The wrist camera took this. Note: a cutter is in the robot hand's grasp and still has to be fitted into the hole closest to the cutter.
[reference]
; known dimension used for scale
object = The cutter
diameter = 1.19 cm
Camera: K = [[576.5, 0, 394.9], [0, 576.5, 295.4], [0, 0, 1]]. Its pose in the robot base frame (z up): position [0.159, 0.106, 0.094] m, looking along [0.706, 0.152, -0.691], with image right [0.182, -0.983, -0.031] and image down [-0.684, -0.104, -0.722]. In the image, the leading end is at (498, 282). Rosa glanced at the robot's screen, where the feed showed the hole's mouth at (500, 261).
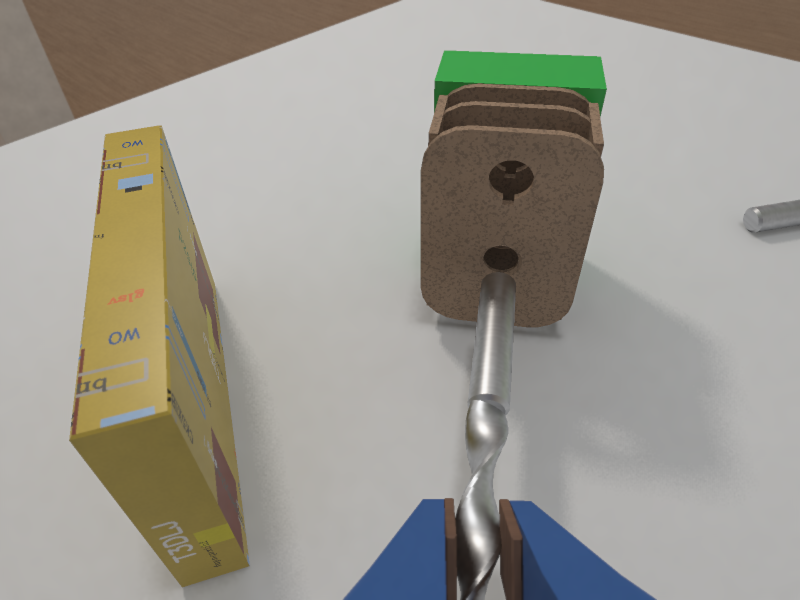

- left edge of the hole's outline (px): (483, 260)
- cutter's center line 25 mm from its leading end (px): (494, 335)
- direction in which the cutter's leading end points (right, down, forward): [0.18, -0.68, 0.71]
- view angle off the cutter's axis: 42°
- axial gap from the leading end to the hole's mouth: 8.9 mm
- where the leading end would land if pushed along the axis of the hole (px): (500, 266)
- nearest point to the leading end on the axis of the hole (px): (499, 278)
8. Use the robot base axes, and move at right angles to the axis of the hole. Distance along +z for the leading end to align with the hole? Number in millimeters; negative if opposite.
2.2
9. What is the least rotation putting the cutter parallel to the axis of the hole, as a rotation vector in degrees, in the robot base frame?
[0, 0, 0]
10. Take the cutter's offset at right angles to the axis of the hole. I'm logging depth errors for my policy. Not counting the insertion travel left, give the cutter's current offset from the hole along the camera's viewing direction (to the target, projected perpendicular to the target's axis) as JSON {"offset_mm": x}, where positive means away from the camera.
{"offset_mm": 2.2}
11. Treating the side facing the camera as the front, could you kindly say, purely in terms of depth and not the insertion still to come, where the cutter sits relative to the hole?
Behind it
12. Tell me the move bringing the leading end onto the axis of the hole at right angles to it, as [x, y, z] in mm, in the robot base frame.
[0.0, 0.0, 2.2]
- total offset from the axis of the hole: 2.2 mm
